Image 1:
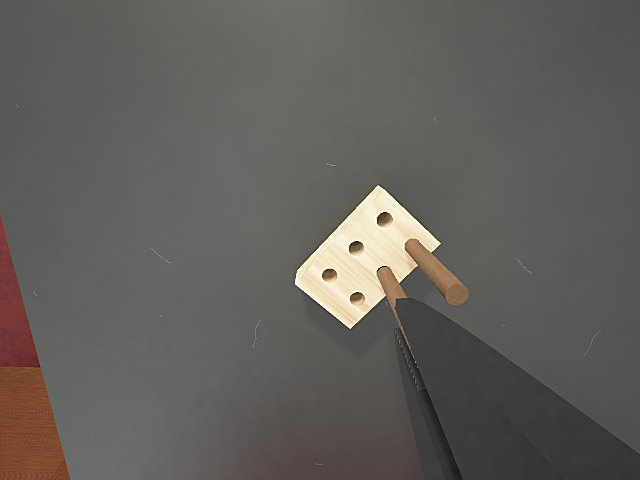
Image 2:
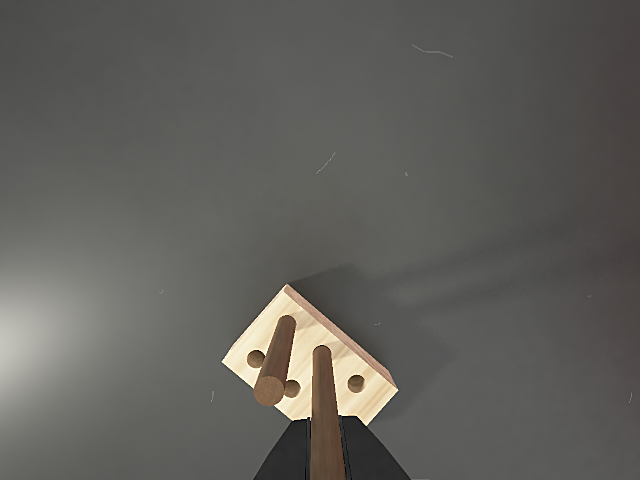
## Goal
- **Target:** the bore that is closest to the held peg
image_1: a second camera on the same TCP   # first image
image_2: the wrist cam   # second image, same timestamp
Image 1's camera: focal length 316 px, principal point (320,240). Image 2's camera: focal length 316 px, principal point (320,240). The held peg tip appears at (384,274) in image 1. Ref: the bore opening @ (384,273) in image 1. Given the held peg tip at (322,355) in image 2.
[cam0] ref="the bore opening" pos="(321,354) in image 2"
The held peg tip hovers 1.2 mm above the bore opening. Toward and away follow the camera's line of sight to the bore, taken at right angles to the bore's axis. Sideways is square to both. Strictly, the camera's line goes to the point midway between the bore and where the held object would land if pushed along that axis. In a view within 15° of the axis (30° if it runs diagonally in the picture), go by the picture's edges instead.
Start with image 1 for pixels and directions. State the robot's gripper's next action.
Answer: It's lined up and straight, so guide it straight in.

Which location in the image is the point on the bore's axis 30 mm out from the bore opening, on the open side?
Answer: (396,297)

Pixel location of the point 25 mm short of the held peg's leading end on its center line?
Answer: (394,293)

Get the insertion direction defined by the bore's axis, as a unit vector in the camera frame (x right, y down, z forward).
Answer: [0.00, -0.29, 0.96]

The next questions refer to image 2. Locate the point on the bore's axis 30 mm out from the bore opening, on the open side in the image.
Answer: (324,387)

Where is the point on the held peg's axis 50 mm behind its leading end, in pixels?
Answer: (325,422)

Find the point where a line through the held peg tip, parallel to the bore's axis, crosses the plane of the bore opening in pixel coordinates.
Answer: (321,354)

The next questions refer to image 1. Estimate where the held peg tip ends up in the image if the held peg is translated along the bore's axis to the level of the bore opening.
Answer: (384,273)
